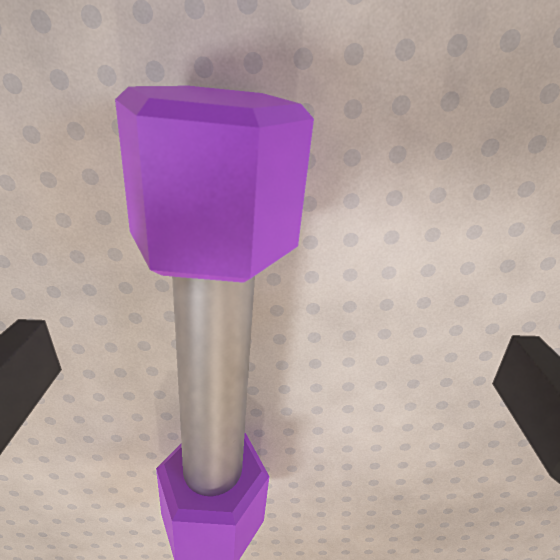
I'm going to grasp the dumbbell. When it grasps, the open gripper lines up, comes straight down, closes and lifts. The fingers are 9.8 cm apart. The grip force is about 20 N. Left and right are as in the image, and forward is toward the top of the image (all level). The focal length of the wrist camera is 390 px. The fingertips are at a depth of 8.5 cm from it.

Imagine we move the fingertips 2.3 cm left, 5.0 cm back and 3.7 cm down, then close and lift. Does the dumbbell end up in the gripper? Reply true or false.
true

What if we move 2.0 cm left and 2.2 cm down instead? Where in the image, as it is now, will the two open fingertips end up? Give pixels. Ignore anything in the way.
(23, 292) and (389, 304)

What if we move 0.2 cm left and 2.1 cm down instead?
(85, 295) and (454, 307)

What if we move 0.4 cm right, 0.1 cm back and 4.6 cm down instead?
(141, 255) and (445, 265)

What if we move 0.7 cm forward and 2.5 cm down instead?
(95, 264) and (463, 276)

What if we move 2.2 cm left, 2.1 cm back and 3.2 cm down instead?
(57, 331) and (366, 341)

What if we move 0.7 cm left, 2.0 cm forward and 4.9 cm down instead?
(94, 190) and (418, 200)
